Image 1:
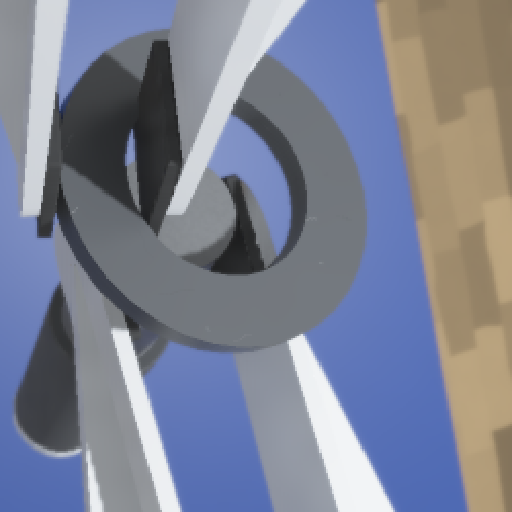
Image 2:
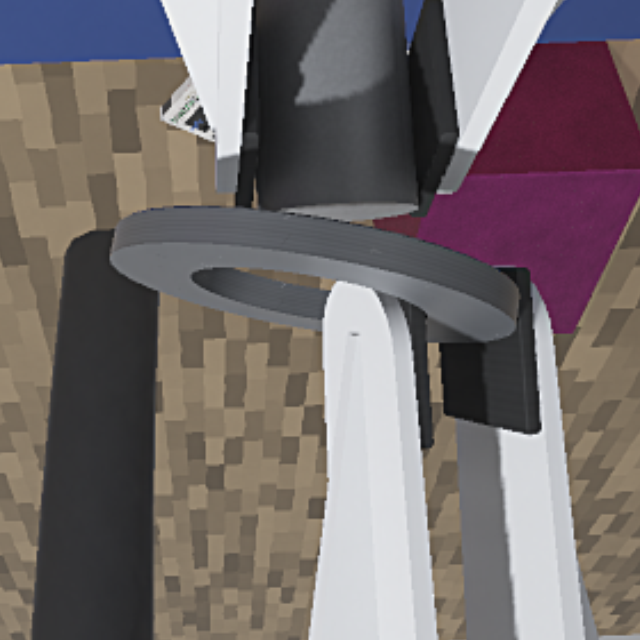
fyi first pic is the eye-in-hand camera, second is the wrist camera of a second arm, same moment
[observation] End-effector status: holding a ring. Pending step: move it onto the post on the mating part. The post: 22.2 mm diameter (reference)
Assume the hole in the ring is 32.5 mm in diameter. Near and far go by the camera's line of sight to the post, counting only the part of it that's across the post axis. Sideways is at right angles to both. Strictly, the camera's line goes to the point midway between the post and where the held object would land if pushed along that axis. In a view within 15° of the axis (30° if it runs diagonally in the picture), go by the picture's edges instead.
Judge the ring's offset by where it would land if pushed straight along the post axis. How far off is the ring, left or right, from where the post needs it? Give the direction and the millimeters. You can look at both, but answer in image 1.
2.9 mm right

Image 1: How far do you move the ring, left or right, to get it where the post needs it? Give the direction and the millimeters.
2.9 mm left

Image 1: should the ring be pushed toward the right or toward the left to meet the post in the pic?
toward the left

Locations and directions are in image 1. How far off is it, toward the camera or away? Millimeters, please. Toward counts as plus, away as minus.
-2.7 mm

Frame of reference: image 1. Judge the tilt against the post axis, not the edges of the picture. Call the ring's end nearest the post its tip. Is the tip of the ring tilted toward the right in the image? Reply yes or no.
no

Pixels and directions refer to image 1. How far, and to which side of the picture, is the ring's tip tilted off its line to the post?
14° to the left
